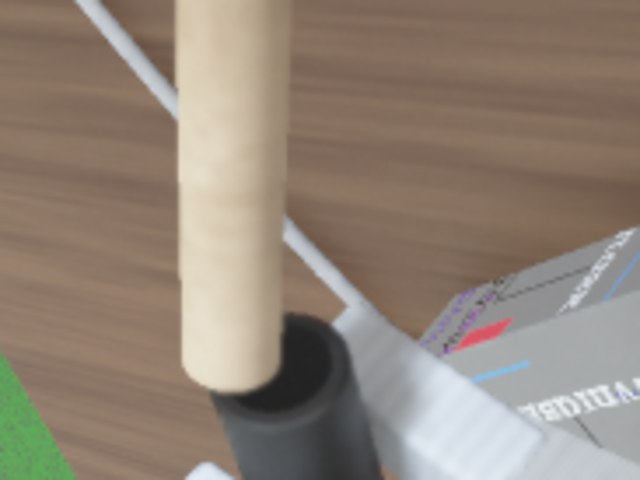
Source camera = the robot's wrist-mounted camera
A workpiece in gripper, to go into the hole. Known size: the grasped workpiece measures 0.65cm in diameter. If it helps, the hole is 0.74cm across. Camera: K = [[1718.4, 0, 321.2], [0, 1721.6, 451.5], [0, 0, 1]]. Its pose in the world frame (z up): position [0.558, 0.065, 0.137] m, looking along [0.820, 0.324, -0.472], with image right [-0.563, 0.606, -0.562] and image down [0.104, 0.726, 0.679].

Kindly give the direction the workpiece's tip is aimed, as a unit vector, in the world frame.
[0.68, 0.72, 0.17]

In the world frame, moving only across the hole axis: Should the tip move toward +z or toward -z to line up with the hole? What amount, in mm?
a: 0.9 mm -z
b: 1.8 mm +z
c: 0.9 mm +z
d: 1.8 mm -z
d

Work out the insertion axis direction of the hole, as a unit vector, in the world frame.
[0.63, 0.77, -0.11]

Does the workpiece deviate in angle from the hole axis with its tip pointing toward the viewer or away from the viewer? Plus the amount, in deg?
8° toward

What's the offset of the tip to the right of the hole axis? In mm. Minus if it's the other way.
-2.8

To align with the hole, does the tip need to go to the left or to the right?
Right
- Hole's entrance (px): (278, 367)
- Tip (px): (231, 358)
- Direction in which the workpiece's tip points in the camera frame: [-0.04, 0.71, 0.70]
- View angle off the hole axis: 38°
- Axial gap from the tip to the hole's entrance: 1.9 mm
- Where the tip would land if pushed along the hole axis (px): (237, 374)
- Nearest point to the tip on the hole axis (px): (272, 350)
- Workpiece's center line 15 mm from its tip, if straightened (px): (176, 208)
